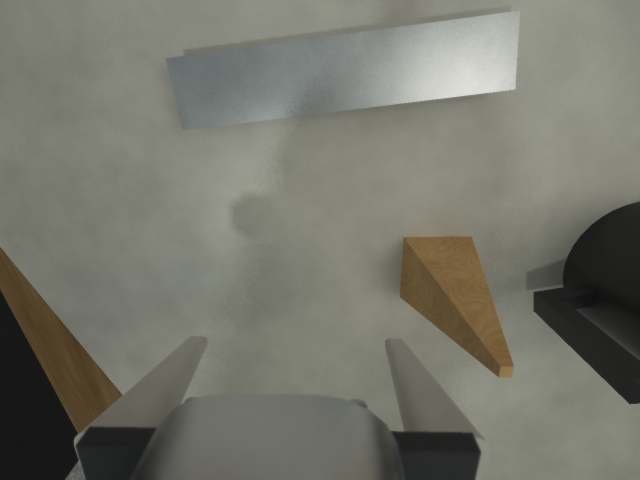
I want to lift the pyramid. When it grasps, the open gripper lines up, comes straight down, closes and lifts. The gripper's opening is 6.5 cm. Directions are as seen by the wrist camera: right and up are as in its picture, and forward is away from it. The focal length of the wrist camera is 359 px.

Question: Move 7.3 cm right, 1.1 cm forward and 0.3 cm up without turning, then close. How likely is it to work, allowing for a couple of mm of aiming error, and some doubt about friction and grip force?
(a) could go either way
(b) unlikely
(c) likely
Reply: a

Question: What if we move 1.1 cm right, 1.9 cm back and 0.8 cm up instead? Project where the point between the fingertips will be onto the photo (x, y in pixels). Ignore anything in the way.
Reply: [327, 335]

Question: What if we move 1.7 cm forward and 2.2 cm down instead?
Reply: [298, 382]
